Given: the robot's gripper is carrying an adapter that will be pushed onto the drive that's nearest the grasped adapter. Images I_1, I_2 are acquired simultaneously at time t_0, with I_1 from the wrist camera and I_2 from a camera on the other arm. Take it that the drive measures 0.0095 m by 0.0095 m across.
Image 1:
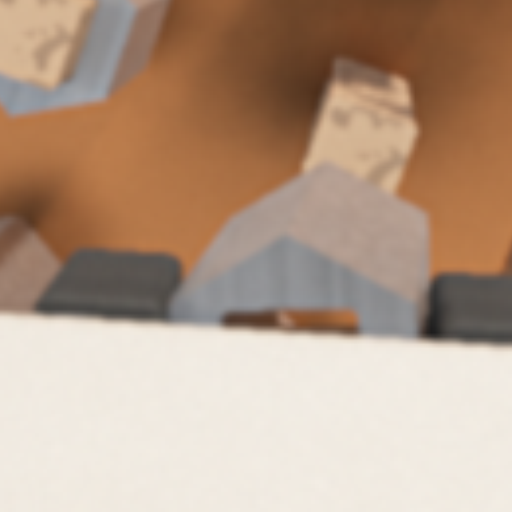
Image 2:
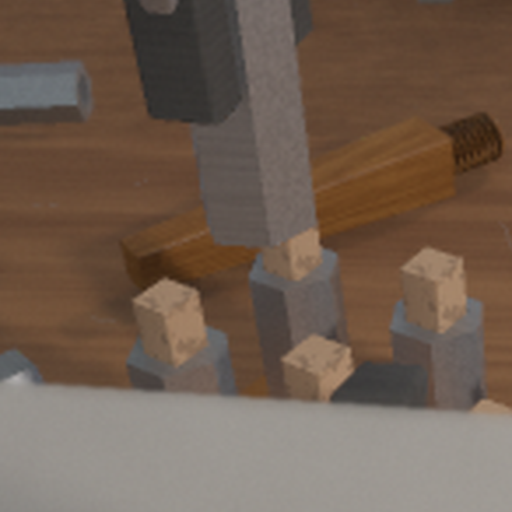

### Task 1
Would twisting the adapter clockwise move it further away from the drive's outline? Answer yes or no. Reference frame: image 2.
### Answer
No

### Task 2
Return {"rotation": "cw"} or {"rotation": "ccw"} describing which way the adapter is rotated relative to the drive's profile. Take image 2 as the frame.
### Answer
{"rotation": "ccw"}

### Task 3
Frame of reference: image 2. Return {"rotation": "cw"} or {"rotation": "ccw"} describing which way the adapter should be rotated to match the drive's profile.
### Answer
{"rotation": "cw"}

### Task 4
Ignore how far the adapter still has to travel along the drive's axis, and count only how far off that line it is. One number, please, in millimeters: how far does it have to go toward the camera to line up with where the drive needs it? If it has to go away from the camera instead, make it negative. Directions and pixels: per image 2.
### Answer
+5.6 mm

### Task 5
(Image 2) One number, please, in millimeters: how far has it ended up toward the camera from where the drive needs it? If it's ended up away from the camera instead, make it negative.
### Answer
-5.6 mm

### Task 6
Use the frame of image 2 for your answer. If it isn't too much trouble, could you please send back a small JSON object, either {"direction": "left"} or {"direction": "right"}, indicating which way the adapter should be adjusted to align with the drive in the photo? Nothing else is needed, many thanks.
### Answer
{"direction": "right"}

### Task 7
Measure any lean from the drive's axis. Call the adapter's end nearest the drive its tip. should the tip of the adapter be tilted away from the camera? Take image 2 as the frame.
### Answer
yes

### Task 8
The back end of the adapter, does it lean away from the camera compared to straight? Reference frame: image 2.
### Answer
Yes
